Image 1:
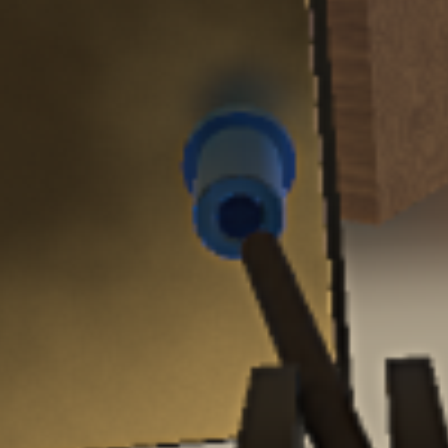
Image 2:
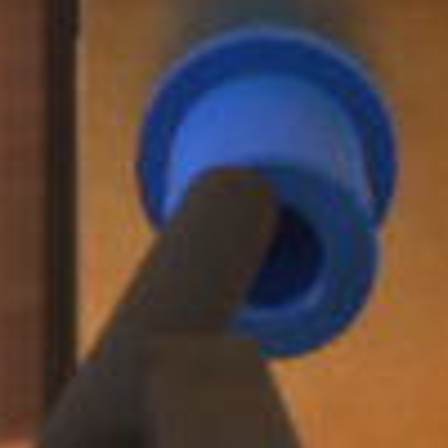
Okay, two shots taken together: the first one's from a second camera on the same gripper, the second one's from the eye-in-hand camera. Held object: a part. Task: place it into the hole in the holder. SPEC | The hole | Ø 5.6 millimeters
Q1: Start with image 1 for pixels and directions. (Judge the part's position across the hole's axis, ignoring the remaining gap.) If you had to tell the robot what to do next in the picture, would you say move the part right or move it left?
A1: I'd say move it left.
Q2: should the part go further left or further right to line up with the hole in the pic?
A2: further left
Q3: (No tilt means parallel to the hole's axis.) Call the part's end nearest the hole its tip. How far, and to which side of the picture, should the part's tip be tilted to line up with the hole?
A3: 7° to the right
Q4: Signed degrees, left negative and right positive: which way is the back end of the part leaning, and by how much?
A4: +7°
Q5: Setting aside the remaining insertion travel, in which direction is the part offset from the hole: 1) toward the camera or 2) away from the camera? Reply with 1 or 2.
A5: 2
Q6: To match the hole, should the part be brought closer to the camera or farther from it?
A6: Closer
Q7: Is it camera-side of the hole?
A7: No.
